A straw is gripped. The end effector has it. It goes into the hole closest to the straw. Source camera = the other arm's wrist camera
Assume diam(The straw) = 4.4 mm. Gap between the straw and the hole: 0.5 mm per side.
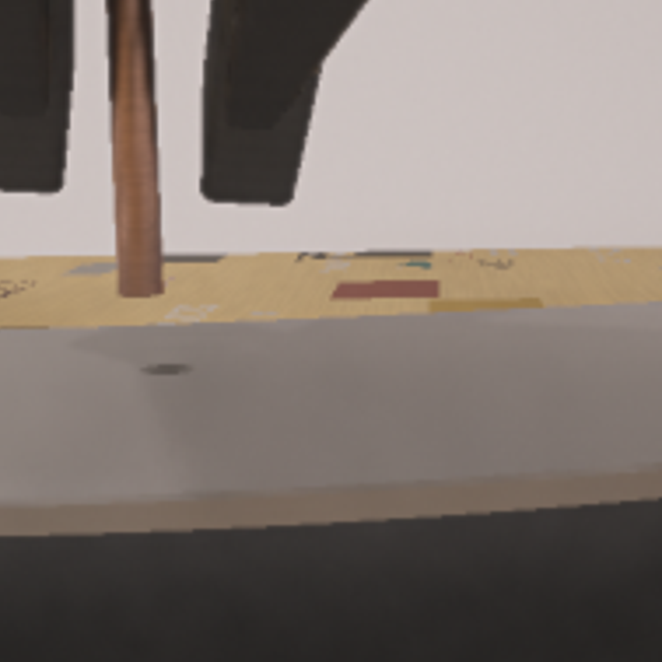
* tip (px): (141, 293)
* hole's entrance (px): (168, 369)
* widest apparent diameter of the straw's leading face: 46 px
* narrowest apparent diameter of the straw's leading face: 8 px
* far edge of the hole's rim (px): (167, 364)
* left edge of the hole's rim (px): (139, 370)
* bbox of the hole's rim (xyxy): [140, 364, 196, 374]
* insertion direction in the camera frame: [0.03, 1.00, 0.09]
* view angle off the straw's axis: 80 degrees
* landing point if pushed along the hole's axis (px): (143, 367)
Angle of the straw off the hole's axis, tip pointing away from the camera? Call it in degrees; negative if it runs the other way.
3
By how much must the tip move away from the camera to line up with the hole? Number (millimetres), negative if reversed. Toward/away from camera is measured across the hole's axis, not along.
-2
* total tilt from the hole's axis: 3 degrees
